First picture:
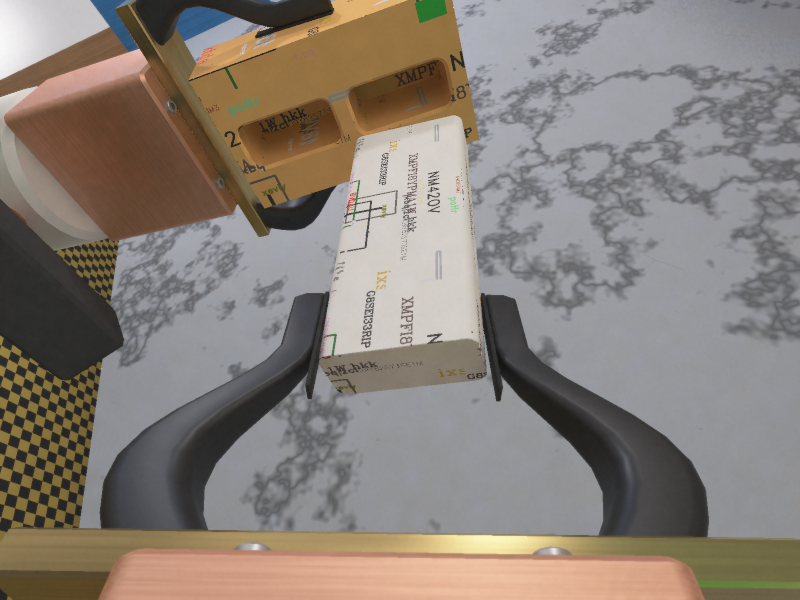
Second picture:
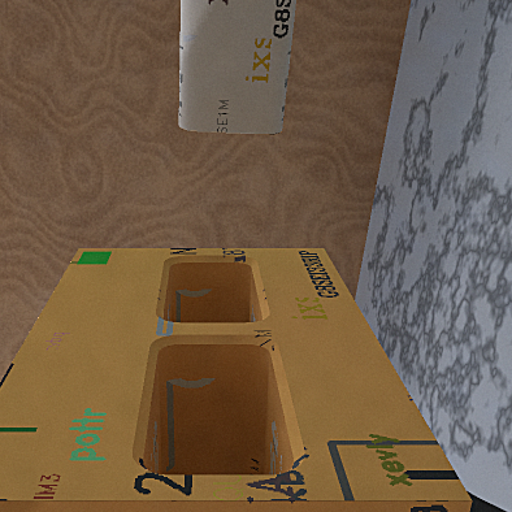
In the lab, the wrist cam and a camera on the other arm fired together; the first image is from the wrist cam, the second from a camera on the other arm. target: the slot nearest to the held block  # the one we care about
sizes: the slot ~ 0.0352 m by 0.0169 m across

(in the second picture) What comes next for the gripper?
Swing the held block's rear end 2.5° left and 9.3° away from the camera, pivoting on its leading end. Shift the held block 2.6 mm left. Then slide it straight in.
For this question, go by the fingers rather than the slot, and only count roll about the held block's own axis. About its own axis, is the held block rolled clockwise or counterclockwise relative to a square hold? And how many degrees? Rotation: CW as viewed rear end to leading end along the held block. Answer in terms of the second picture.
counterclockwise, 15.4°
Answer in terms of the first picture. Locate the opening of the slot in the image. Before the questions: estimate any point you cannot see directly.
[400, 98]
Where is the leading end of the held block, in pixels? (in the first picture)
[412, 147]
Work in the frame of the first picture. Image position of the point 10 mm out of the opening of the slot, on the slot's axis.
[403, 110]
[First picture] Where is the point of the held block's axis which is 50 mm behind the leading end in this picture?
[407, 259]
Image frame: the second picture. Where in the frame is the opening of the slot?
[211, 284]
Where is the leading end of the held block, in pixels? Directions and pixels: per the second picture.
[229, 103]
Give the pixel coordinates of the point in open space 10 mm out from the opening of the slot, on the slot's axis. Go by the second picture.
[212, 231]
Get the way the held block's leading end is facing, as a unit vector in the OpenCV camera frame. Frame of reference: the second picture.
[-0.04, 0.79, 0.61]
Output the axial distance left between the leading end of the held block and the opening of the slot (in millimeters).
31.3 mm
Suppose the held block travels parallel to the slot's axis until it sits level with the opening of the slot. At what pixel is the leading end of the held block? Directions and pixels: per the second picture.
[225, 285]
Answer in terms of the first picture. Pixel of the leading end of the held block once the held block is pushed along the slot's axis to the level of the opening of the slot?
[401, 105]
